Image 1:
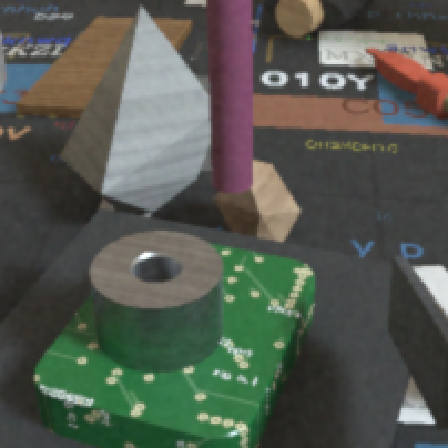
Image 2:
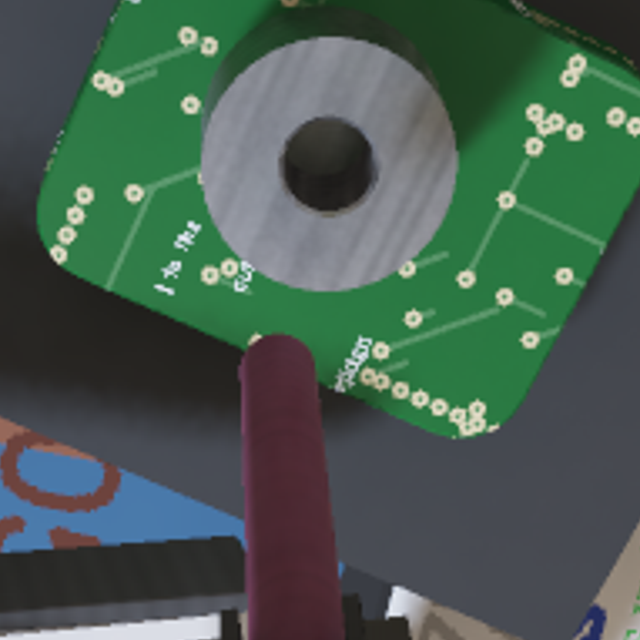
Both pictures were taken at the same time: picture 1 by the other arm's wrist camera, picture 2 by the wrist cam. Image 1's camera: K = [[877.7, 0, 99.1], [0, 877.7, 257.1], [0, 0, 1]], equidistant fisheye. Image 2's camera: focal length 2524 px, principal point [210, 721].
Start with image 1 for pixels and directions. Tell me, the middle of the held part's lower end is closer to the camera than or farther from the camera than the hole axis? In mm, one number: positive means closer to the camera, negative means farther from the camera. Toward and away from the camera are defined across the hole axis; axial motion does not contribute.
4
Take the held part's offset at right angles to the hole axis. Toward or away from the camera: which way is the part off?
Toward the camera
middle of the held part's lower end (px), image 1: [232, 182]
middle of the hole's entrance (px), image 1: [156, 267]
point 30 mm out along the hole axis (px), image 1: [145, 99]
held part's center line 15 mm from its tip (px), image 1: [231, 90]
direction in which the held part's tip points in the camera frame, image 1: [0.08, 0.82, 0.56]
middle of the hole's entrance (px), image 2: [328, 167]
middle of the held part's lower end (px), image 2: [277, 369]
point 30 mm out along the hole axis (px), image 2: [345, 269]
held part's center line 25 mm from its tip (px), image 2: [285, 482]
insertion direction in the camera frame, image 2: [0.00, -0.45, 0.89]
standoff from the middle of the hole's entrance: 18 mm
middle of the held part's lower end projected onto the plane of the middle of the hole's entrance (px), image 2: [272, 303]
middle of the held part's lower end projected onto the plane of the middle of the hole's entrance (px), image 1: [232, 279]
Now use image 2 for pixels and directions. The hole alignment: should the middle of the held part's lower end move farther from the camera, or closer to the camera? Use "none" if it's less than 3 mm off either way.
closer
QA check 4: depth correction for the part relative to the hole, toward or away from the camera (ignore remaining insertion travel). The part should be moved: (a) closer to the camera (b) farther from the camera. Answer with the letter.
a
